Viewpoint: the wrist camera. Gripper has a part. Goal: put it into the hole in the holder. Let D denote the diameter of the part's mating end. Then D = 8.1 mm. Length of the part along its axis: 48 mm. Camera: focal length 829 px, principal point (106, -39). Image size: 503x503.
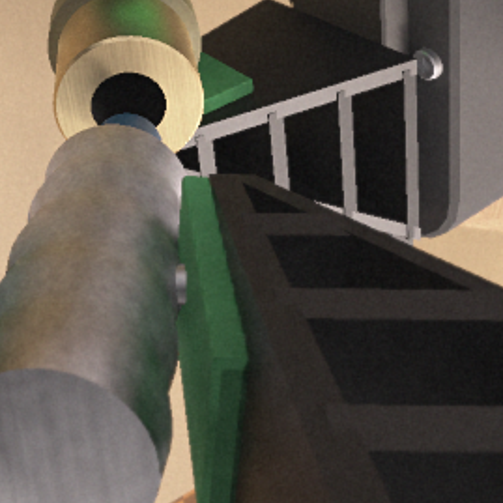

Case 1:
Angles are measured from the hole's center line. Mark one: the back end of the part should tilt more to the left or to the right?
right
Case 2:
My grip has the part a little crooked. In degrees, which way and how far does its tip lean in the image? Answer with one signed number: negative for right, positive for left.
-7.9°
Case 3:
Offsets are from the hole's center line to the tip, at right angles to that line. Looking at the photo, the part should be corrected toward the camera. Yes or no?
Yes
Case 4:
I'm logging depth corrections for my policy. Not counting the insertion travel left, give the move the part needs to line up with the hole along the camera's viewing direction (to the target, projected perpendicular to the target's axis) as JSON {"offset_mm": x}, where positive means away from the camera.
{"offset_mm": -2.9}
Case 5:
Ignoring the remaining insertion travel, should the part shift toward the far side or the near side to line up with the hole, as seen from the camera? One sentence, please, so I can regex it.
It should shift toward the near side.
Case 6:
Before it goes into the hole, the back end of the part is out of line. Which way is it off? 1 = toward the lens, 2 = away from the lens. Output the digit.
1
